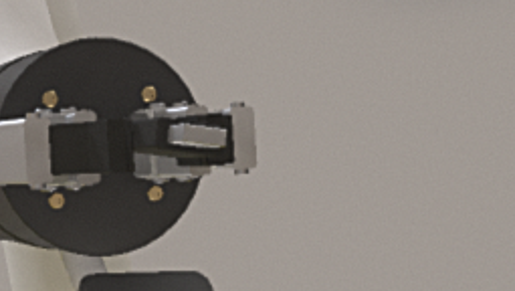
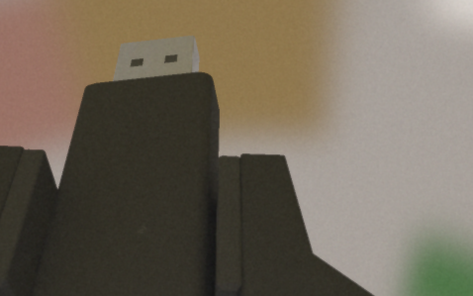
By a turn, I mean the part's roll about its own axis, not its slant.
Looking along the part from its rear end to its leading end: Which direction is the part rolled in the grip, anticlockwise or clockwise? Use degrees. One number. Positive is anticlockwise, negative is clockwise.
+11
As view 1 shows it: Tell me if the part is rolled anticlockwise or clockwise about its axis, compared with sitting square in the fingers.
clockwise
